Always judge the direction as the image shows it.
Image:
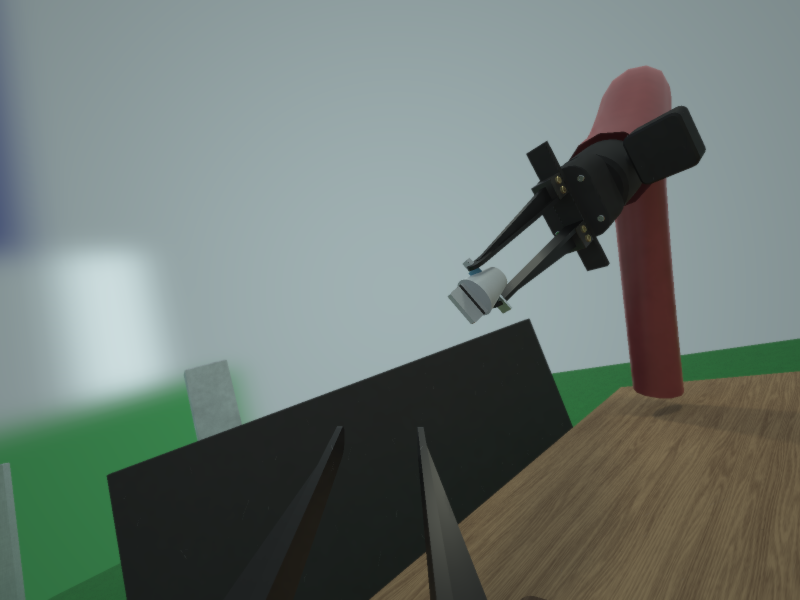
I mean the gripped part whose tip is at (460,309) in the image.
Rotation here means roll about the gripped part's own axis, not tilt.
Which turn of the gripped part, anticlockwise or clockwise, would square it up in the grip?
clockwise
